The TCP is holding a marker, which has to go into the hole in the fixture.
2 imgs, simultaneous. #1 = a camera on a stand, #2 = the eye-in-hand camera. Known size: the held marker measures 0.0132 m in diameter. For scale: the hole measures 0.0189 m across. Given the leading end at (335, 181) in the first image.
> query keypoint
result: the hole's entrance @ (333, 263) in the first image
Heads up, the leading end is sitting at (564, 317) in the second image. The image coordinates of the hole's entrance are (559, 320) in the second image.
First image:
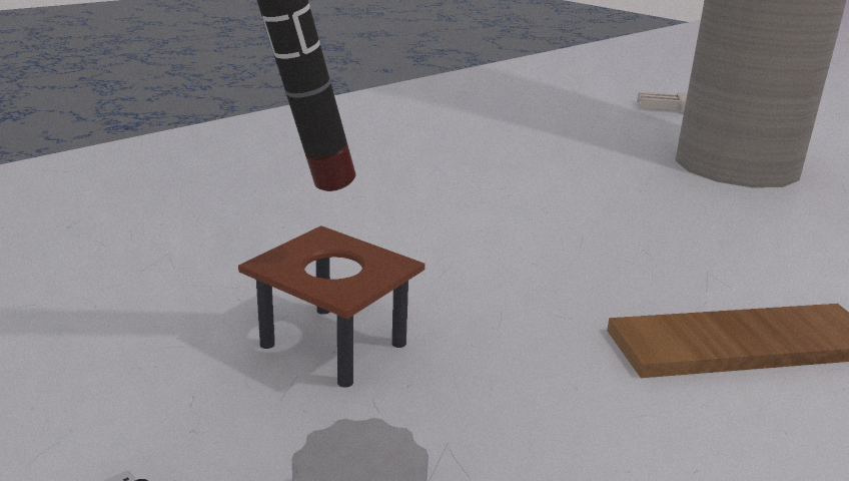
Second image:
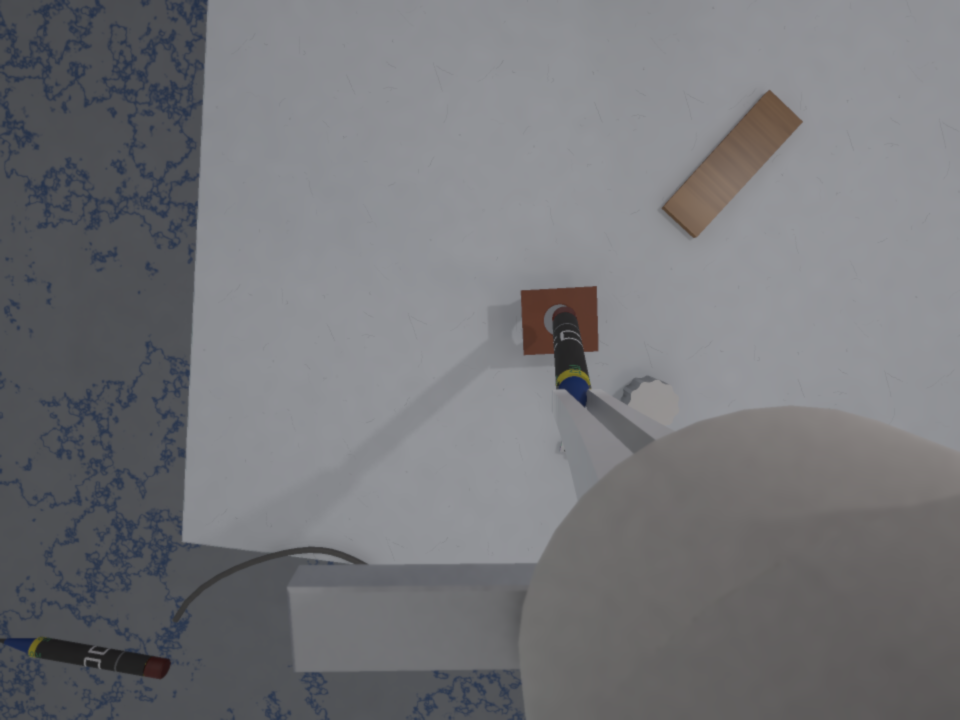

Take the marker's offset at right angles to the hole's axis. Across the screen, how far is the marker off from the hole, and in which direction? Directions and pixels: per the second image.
0.8 mm to the left
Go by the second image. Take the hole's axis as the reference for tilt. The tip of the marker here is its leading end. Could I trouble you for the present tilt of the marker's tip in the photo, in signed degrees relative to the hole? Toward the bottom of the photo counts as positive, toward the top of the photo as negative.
-15°
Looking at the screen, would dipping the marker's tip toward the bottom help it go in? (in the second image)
Yes
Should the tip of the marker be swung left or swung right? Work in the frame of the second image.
It should be swung left.
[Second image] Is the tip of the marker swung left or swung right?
It's swung right.
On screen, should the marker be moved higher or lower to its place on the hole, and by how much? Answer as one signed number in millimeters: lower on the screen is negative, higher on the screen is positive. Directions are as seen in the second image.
-2.3 mm
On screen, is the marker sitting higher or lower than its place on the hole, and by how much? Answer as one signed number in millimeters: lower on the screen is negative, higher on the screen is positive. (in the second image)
+2.3 mm
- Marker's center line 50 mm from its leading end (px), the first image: (290, 27)
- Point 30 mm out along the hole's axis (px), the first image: (332, 177)
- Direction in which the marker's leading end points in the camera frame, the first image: [0.18, 0.81, 0.56]
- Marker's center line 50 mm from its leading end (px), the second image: (568, 348)
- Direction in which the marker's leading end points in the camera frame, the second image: [0.11, -0.38, 0.92]
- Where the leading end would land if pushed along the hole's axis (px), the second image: (558, 316)
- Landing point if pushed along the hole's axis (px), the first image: (336, 260)
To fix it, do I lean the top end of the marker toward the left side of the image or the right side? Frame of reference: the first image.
Right side
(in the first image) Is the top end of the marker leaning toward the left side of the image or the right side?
Left side
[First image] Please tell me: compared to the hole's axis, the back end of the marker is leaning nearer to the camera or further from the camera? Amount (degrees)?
Nearer, 8°
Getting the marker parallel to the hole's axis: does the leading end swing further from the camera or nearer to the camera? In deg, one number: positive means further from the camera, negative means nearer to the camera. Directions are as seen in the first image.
-8
